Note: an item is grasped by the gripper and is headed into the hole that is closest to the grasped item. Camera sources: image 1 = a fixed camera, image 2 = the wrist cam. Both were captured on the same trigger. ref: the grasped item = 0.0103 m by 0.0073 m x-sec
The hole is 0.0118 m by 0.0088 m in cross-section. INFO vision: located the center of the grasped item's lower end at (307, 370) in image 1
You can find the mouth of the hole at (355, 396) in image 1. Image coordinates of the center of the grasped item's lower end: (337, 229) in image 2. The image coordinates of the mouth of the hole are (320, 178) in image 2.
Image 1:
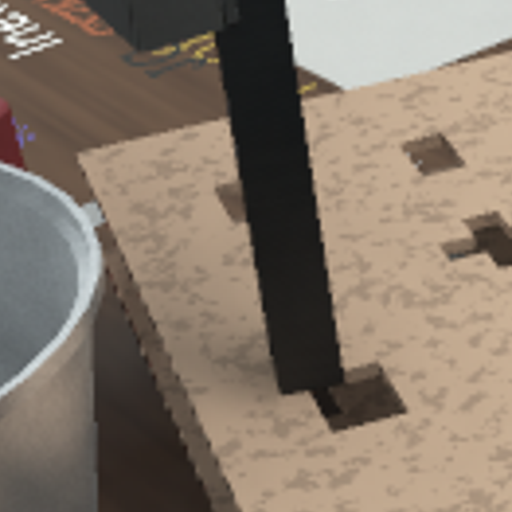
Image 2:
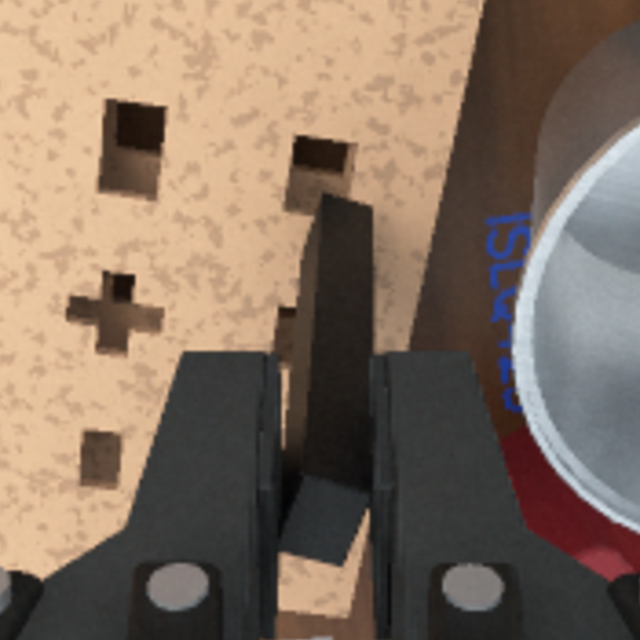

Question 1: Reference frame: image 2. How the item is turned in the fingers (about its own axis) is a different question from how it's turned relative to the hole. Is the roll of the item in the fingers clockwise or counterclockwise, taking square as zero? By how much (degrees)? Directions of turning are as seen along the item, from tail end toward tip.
Clockwise, 17°
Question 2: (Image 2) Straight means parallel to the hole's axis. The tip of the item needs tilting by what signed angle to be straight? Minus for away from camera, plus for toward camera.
-3°
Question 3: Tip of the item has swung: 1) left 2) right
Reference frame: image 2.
2
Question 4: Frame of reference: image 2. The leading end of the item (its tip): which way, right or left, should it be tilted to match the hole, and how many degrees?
Left, 2°
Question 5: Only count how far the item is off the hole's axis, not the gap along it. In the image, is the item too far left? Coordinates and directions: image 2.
No
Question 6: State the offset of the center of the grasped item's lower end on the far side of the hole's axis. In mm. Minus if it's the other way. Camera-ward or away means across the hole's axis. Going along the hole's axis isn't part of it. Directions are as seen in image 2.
8
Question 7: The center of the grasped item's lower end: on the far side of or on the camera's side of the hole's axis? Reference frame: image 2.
Far side
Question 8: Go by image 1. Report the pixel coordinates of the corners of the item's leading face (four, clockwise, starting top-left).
(270, 355), (333, 344), (345, 385), (280, 397)
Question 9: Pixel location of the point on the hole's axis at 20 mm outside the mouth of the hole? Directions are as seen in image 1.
(328, 235)
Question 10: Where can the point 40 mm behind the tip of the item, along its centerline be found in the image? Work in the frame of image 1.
(249, 24)
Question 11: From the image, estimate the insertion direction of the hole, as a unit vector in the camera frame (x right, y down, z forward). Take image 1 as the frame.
[0.08, 0.79, 0.61]
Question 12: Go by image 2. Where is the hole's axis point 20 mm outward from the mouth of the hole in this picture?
(319, 244)
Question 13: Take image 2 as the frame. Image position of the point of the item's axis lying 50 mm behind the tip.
(325, 464)
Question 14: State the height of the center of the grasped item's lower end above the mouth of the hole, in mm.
0 mm
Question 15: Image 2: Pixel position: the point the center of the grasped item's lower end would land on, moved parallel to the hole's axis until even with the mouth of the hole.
(337, 227)
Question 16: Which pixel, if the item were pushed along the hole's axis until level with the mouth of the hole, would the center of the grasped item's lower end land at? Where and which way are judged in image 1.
(308, 374)
